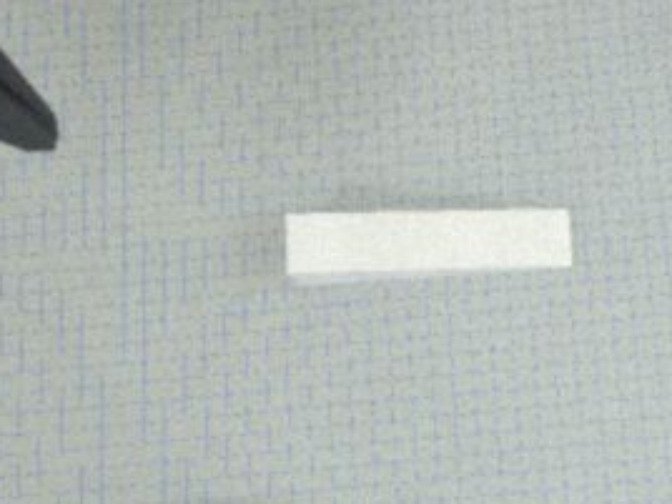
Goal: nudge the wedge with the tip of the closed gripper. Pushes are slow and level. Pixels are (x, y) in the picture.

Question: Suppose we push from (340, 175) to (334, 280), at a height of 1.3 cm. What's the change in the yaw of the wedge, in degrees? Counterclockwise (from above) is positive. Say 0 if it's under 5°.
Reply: 29
